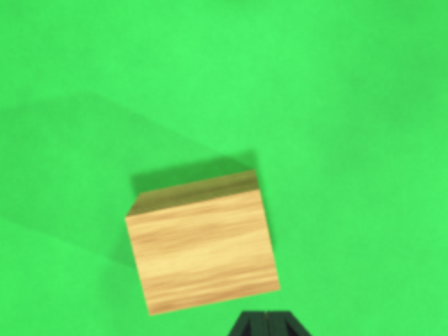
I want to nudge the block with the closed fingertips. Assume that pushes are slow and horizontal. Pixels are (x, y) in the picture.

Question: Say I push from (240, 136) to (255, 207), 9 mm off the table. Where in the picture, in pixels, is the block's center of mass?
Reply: (205, 238)

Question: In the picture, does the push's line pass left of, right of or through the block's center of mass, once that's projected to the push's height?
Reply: Right of it

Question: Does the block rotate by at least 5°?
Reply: Yes.
